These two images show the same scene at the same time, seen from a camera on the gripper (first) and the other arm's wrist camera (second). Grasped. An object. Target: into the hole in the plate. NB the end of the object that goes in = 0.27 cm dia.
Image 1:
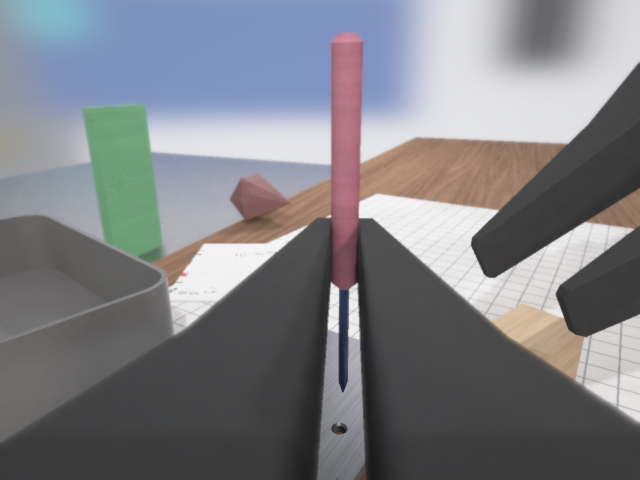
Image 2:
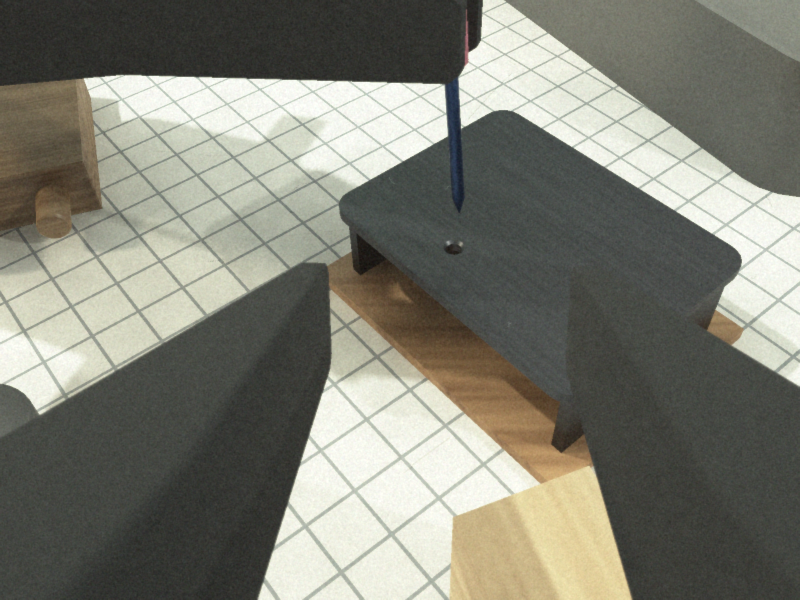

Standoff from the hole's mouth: 1.19 cm
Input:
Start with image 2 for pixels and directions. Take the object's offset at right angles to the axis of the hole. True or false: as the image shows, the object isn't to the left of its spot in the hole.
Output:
True
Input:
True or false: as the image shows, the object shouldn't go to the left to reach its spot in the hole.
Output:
False
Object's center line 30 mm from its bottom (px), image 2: (452, 91)
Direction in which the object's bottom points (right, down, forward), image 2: [0.09, 0.68, 0.73]
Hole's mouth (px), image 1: (339, 428)
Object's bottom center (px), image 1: (342, 392)
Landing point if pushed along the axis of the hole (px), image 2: (457, 251)
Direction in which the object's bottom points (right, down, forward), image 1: [0.01, 0.92, 0.40]
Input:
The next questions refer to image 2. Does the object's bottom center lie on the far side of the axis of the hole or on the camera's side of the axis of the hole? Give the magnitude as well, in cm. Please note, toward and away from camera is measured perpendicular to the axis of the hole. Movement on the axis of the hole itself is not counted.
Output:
Camera's side, 0.13 cm
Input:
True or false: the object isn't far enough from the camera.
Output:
True
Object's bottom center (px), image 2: (459, 212)
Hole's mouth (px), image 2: (453, 247)
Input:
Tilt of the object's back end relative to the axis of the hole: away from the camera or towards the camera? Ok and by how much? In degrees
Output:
Away, 1 degree
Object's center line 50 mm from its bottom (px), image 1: (344, 232)
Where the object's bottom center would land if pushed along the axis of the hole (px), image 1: (342, 425)
